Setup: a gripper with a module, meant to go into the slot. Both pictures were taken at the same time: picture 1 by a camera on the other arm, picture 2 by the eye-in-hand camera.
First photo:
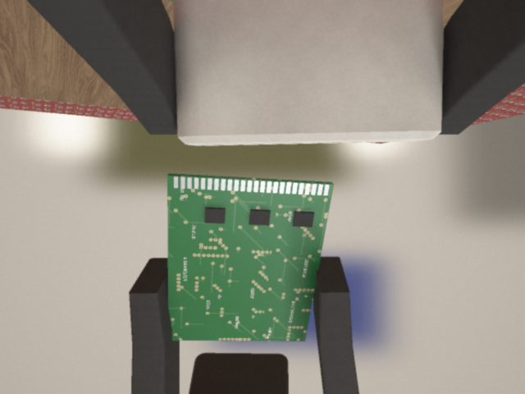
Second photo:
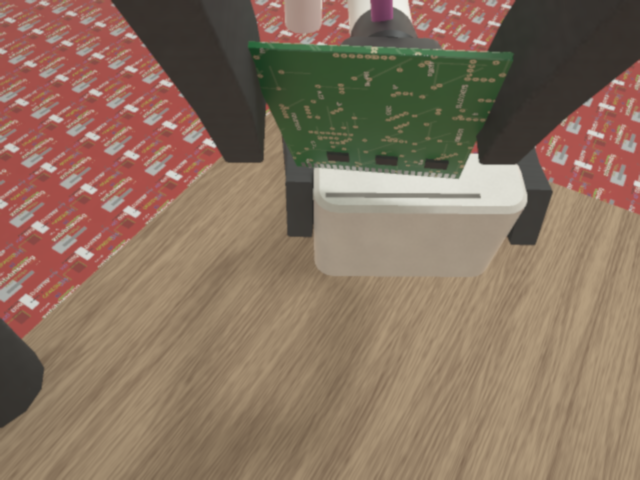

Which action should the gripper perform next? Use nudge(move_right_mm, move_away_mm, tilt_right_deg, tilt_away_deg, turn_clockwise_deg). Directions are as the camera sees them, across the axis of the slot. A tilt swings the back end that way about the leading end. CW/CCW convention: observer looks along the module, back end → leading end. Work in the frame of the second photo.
nudge(10.0, 0.3, 3, 20, -8)

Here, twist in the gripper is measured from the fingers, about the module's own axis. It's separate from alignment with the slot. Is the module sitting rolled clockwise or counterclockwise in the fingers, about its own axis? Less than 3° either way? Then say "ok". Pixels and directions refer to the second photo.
clockwise
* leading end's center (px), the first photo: [252, 178]
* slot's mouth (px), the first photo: [284, 143]
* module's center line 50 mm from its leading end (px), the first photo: [240, 308]
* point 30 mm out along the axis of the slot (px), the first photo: [285, 240]
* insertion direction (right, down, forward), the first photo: [-0.02, -1.00, -0.10]
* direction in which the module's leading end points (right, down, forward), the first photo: [0.09, -0.90, -0.42]
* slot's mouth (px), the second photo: [403, 195]
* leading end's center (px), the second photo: [376, 170]
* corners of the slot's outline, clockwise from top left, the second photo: [326, 192], [479, 193], [480, 198], [326, 197]
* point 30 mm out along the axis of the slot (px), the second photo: [419, 130]
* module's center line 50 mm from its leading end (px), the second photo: [373, 90]
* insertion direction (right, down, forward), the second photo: [0.00, 0.52, 0.85]
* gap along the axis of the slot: 10.4 mm
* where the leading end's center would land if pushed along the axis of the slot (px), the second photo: [373, 190]
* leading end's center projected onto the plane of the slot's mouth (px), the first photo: [251, 144]

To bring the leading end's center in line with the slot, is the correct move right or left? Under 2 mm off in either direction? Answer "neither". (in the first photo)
right

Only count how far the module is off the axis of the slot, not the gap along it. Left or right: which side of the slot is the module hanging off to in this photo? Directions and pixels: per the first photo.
left
